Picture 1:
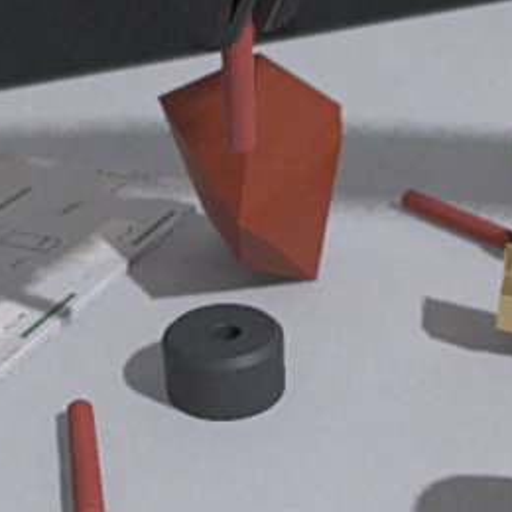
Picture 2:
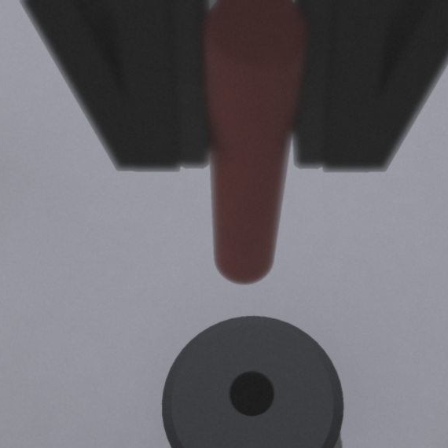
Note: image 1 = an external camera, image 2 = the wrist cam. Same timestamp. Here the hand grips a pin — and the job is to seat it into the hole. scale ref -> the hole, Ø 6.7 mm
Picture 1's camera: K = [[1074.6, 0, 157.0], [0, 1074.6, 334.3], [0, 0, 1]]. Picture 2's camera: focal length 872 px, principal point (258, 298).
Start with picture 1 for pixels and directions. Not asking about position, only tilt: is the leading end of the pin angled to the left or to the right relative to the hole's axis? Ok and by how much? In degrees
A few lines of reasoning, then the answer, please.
Leading end at (240, 146)
20 mm back along its center line: (237, 50)
If it were straight, that would be at (235, 47)
The difference has a component of 1.4 px to the right
At about 5.29 px/mm, that's 1.4 / 5.29 = 0.3 mm
Its rear end leans asin(0.3 / 20) = 1° that way, so its leading end points to the left
Final answer: 1° left
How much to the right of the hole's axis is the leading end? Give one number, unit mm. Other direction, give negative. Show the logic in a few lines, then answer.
Leading end at (240, 146), hole at (226, 331)
Gap along the axis ≈ 46.7 mm
Pushed straight in, it lands at (250, 344)
Its miss has a component of 23.4 px to the right
Scale that way ≈ 4.45 px/mm
Offset = 23.4 / 4.45 = 5.3 mm
Final answer: +5.3
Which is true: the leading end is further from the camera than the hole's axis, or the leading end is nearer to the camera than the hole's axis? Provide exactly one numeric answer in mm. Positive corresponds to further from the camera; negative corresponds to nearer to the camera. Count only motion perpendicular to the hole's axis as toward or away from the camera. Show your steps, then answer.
Leading end at (240, 146), hole at (226, 331)
Gap along the axis ≈ 46.7 mm
Pushed straight in, it lands at (250, 344)
Its miss has a component of 13.4 px nearer to the camera
Scale that way ≈ 2.34 px/mm
Offset = 13.4 / 2.34 = 5.7 mm
Final answer: -5.7
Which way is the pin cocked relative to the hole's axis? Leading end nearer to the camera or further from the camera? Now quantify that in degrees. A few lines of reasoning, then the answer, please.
If it were straight, the pin would be seen about 68° from end-on
It's seen about 64° from end-on
Its rear end leans 68 - 64 = 4° nearer to the camera, so its leading end points further from the camera
Final answer: 4° further
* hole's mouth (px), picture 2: (251, 394)
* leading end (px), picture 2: (244, 257)
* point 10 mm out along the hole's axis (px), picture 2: (250, 384)
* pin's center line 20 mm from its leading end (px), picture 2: (248, 170)
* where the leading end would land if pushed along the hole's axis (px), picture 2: (253, 344)
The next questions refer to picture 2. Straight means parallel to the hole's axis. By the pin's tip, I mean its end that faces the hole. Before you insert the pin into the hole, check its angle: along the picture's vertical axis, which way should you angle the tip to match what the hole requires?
Up
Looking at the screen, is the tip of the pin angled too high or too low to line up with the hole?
Too low
